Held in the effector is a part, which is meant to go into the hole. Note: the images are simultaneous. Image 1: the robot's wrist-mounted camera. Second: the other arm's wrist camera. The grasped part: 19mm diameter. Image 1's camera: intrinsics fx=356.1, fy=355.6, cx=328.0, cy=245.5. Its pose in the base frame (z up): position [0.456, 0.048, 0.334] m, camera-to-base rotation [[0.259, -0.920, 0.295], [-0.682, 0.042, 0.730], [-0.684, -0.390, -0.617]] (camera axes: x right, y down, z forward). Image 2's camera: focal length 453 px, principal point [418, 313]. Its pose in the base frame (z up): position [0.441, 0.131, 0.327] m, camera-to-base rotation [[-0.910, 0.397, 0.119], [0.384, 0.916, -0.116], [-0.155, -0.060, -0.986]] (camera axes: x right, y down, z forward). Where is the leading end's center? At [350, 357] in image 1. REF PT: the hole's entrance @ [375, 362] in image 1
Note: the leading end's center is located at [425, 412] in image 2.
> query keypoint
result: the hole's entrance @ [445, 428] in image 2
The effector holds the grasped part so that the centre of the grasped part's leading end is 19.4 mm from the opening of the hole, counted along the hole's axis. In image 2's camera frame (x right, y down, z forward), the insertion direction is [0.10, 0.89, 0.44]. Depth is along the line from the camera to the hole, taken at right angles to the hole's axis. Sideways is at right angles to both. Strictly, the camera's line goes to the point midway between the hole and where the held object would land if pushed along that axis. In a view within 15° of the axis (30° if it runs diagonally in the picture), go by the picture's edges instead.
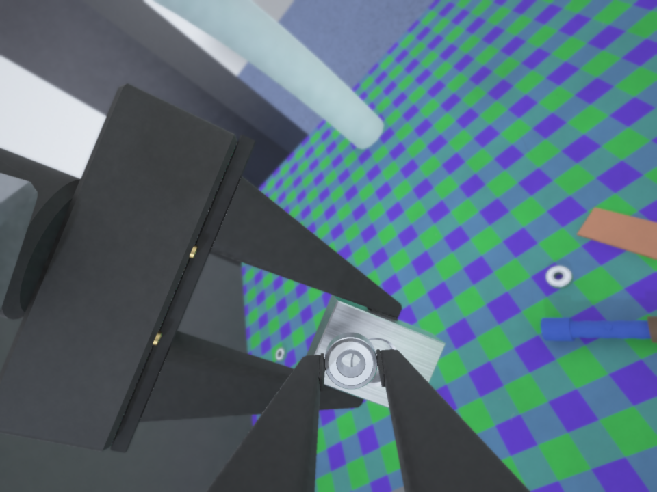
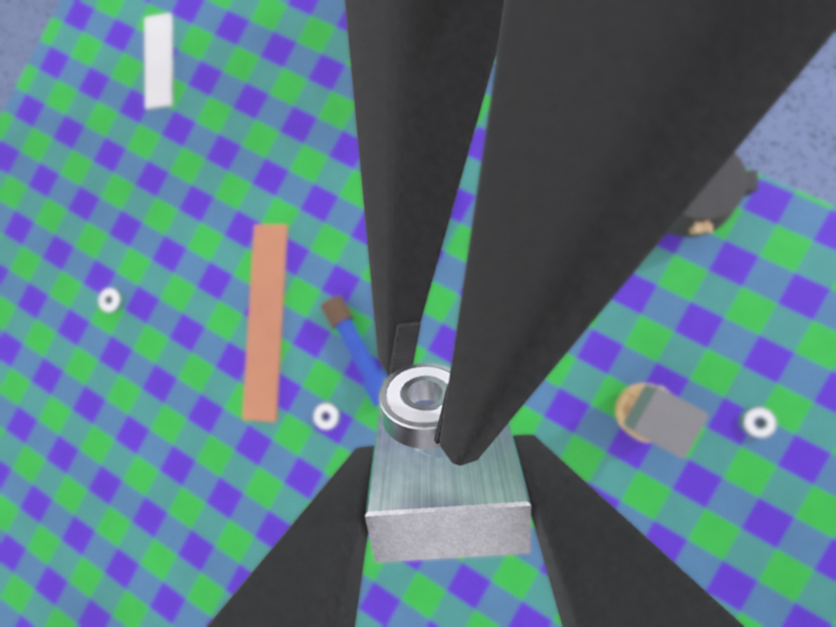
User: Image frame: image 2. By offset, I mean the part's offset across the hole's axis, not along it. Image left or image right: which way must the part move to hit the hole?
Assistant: Image right

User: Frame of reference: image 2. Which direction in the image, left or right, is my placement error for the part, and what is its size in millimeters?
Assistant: Left, 4.3 mm

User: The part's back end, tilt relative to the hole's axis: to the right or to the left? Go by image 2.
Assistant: right

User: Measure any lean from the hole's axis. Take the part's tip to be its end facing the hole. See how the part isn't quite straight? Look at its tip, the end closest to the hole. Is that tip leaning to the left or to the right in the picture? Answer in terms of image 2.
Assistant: Left

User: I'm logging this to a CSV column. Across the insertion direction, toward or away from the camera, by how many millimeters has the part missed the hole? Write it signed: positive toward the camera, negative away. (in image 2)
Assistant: 17.1

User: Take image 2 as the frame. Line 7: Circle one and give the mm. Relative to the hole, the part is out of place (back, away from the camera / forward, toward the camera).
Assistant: Forward, toward the camera, 17.1 mm

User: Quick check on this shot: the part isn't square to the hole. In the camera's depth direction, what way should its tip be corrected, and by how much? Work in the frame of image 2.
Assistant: Toward the camera, 9.1°

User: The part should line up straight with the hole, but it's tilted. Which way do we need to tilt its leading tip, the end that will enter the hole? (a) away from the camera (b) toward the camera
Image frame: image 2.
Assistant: b
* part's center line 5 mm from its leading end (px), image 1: [350, 362]
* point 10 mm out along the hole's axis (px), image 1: [381, 371]
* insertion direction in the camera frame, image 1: [-0.13, -0.06, 0.99]
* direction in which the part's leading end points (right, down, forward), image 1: [0.05, -0.06, 1.00]
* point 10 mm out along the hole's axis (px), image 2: [442, 397]
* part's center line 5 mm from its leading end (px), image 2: [425, 395]
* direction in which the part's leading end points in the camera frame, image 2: [0.03, 0.82, 0.58]
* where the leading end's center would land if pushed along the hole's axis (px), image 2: [433, 479]
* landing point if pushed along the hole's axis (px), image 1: [342, 340]
